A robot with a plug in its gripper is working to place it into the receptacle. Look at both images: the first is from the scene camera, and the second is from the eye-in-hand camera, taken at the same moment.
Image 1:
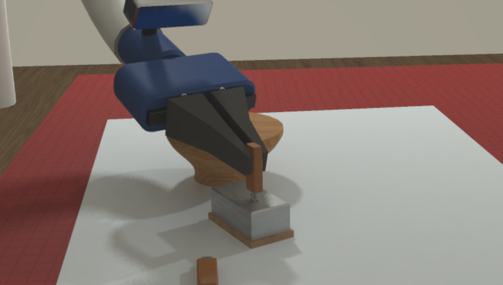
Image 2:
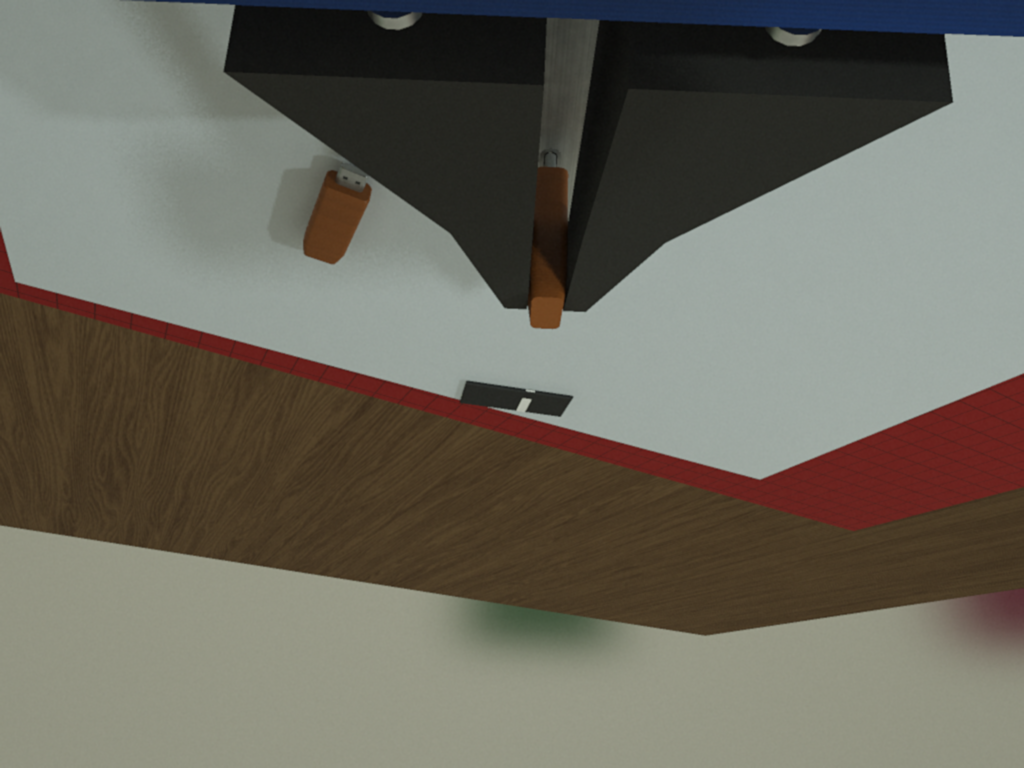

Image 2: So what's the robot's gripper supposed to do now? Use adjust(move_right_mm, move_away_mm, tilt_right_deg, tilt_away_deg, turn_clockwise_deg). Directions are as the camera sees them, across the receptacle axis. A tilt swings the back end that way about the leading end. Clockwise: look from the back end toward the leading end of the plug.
adjust(0.0, 0.1, 0, 0, 0)

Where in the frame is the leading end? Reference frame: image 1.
(254, 199)

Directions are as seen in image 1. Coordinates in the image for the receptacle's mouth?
(254, 199)

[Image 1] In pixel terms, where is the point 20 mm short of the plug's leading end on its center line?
(254, 173)

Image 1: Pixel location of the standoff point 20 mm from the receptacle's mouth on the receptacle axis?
(254, 173)

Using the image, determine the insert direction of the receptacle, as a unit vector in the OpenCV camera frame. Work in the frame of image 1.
[0.02, 0.95, 0.31]

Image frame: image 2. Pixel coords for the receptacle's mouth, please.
(549, 166)

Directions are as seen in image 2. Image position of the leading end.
(549, 166)

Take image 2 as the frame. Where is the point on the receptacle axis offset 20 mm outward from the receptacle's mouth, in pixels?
(548, 231)

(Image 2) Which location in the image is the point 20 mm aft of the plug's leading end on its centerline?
(548, 231)

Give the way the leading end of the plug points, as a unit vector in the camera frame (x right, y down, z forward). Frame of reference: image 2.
[0.05, -0.87, 0.48]

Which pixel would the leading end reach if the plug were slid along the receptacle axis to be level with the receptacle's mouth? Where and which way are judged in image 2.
(549, 165)

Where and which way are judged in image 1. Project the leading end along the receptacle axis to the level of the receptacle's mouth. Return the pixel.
(254, 199)
